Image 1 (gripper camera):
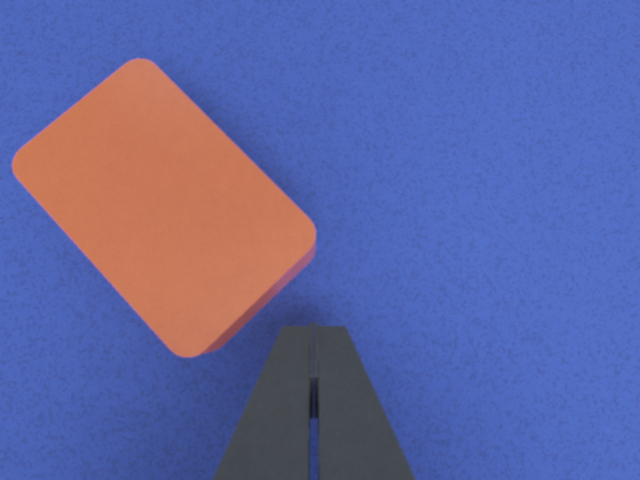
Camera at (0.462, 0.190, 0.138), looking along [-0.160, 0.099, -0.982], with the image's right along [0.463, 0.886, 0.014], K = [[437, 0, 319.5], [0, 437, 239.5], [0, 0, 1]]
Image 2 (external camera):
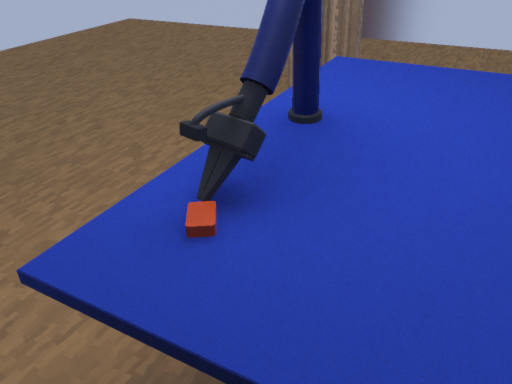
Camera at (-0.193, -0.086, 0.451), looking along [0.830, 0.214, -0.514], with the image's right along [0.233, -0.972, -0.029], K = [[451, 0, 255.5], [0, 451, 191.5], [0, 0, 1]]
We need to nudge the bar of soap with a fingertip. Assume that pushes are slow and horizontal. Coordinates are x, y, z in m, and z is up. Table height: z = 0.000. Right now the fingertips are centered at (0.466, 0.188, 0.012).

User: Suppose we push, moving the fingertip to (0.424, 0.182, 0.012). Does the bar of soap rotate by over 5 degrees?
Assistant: Yes.

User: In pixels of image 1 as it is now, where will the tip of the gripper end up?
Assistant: (229, 223)

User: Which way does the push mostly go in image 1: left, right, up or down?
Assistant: up

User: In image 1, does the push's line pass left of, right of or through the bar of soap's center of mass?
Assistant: Right of it

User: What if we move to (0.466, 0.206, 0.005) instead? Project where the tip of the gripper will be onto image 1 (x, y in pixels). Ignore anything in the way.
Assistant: (366, 313)

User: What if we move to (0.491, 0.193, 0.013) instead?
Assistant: (373, 416)
